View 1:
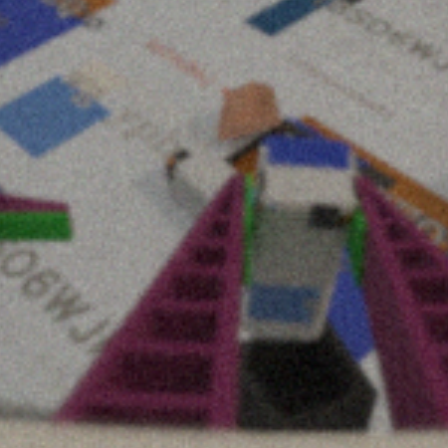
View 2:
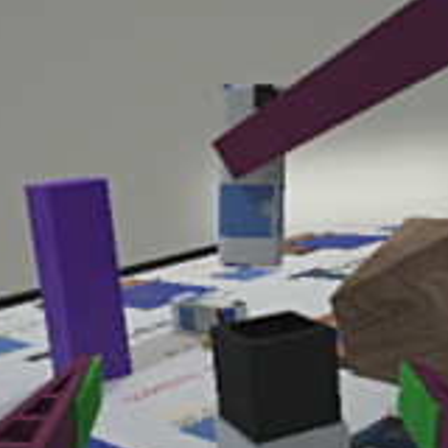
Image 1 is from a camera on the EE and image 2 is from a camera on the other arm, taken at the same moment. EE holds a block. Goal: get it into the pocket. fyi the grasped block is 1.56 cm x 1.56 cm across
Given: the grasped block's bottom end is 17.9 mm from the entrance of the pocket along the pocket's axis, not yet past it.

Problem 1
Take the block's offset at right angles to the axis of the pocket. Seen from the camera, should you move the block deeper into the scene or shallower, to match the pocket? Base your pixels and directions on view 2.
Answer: Deeper

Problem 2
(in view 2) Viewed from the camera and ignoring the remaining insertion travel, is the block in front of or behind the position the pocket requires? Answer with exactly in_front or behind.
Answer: in_front

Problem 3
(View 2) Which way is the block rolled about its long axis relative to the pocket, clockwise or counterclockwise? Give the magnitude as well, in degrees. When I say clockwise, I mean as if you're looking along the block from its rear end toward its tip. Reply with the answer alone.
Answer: 27 degrees clockwise

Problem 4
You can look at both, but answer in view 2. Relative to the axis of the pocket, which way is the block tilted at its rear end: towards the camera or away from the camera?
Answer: Away

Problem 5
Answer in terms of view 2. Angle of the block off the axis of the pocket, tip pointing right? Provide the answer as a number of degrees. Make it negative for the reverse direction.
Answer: -6

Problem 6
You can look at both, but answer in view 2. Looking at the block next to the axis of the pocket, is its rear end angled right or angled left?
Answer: Right

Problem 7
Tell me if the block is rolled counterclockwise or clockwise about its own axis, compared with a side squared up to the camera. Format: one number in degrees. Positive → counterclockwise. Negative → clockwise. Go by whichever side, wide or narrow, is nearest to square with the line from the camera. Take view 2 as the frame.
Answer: -2
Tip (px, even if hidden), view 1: (281, 307)
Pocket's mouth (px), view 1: (300, 369)
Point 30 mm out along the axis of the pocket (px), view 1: (313, 281)
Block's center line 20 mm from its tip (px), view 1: (293, 249)
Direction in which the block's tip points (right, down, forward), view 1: [-0.09, 0.69, 0.72]
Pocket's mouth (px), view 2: (270, 326)
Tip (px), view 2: (251, 263)
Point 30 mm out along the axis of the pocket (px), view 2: (260, 210)
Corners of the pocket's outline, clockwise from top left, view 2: (220, 325), (287, 312), (323, 326), (251, 342)
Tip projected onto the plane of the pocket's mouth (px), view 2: (258, 332)
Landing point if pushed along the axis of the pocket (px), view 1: (276, 357)

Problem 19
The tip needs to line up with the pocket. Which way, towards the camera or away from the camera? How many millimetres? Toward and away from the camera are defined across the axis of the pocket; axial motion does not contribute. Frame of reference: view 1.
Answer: 2.5 mm towards

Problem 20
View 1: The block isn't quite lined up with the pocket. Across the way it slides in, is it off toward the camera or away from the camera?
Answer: away

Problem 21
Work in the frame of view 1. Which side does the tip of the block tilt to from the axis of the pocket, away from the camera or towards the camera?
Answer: Away

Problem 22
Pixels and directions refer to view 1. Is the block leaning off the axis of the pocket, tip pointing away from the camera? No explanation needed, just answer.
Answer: Yes
